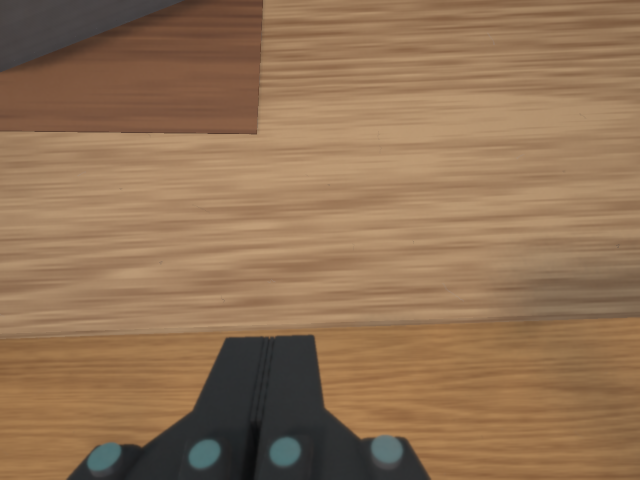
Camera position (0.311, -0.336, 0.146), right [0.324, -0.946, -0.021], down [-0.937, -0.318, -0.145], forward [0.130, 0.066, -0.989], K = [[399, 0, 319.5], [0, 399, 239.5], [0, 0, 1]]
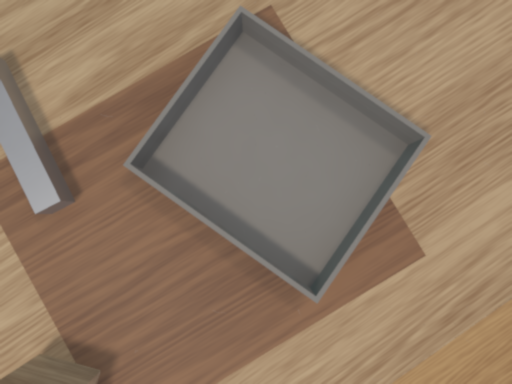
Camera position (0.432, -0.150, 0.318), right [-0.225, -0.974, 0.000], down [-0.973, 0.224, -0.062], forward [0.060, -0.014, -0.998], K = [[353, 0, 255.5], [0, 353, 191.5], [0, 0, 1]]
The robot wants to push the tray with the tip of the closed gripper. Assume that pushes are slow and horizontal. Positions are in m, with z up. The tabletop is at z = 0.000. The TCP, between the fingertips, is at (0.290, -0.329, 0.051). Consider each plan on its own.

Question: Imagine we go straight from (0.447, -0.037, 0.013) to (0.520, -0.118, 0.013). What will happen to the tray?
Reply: It slides, and turns clockwise by about 25° (seen from above).

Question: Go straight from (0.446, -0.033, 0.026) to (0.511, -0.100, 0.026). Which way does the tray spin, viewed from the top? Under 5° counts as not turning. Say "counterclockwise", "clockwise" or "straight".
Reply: clockwise

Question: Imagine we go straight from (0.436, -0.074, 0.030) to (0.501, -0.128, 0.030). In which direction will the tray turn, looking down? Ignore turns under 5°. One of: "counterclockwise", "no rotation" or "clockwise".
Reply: clockwise

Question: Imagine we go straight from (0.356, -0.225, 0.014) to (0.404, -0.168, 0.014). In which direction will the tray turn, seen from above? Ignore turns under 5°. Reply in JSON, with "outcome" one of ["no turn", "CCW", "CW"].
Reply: {"outcome": "CW"}
